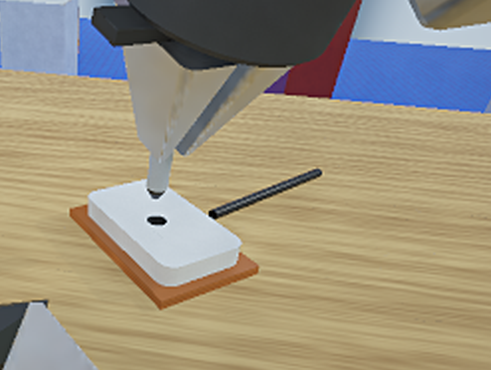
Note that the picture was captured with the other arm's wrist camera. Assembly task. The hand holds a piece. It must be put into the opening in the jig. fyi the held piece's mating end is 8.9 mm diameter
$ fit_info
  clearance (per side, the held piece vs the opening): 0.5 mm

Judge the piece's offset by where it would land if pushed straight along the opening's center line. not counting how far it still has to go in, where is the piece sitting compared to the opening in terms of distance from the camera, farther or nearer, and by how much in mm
nearer, 6 mm
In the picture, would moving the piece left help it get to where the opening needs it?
No
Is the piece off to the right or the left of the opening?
It's off to the left.
